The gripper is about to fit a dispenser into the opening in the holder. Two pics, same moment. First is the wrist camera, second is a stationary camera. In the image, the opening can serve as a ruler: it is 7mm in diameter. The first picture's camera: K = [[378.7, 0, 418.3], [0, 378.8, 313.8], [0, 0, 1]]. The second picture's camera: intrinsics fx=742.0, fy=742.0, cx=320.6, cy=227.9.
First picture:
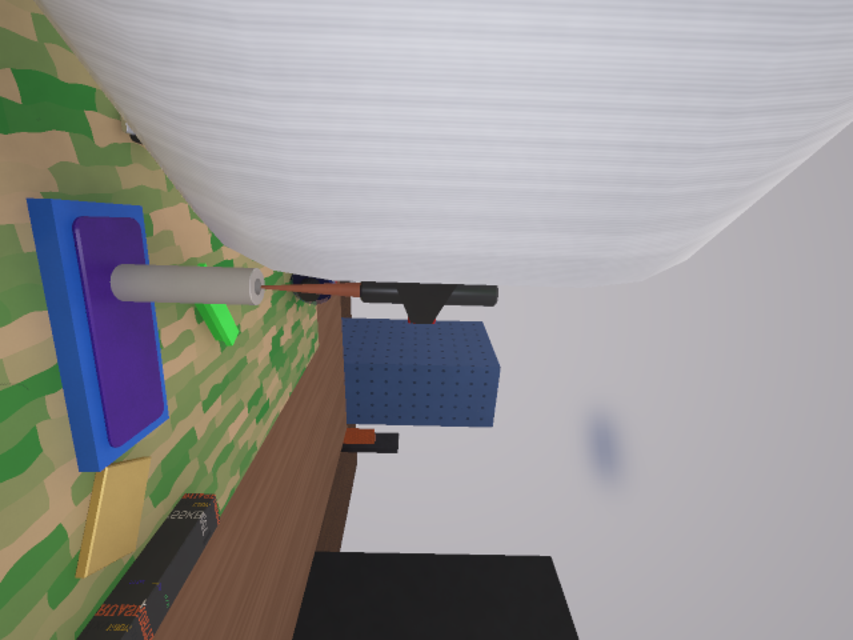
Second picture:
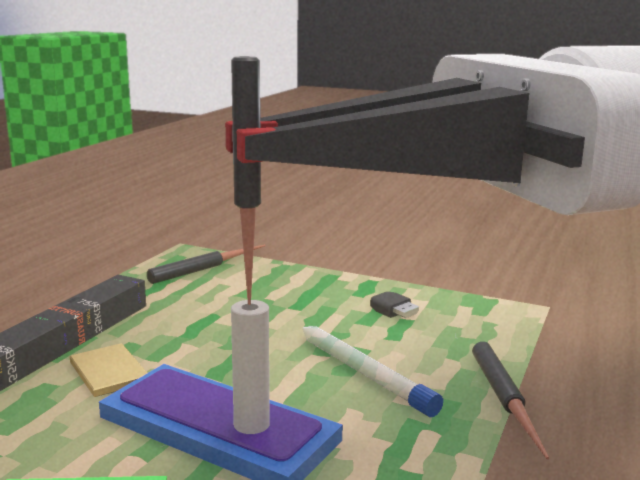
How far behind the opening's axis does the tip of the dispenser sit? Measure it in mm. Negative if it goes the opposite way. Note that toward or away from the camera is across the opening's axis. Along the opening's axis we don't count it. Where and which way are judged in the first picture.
0
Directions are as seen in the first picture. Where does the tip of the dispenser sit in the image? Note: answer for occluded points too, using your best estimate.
(261, 287)
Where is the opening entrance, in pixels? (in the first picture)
(257, 286)
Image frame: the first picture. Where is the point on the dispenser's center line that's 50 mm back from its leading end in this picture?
(380, 290)
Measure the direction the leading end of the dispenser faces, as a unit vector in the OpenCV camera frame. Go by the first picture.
[-1.00, -0.03, -0.02]
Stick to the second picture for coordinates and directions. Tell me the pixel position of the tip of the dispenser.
(249, 304)
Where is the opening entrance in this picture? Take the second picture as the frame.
(249, 306)
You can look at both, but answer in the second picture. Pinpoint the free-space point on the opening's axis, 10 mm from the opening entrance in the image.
(249, 284)
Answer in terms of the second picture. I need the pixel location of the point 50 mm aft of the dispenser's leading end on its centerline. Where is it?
(247, 185)
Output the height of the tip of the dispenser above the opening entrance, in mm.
1 mm
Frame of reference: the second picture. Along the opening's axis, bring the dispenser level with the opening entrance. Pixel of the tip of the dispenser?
(249, 306)
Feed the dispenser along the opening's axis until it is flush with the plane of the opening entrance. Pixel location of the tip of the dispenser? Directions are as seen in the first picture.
(258, 287)
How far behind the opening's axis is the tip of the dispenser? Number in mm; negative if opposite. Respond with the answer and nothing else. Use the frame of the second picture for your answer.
0
